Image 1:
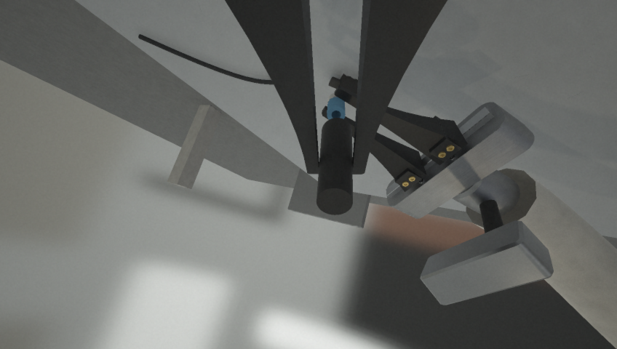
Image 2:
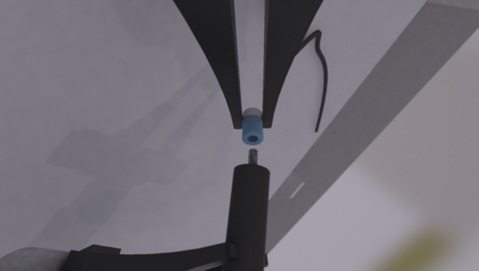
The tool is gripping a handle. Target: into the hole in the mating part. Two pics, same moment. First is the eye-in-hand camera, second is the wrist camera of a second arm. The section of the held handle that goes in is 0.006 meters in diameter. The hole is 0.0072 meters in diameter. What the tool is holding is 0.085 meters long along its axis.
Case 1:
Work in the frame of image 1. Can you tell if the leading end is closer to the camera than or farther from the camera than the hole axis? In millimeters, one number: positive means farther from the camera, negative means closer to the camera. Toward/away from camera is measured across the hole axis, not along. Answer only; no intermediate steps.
1.0
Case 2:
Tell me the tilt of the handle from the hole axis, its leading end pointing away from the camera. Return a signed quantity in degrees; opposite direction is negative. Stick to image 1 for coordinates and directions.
7
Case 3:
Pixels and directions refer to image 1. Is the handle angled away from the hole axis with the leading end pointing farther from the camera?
yes
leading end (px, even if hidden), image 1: (337, 123)
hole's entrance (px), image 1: (336, 114)
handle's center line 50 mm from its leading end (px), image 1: (335, 160)
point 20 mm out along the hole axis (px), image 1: (336, 129)
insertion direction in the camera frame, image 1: [0.07, -0.70, 0.71]
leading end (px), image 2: (253, 150)
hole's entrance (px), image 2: (252, 139)
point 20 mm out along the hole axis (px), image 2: (253, 165)
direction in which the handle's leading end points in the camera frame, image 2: [0.11, -0.83, 0.55]
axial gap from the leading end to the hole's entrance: 10.0 mm
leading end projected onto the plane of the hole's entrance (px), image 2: (253, 138)
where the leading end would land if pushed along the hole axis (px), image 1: (337, 116)
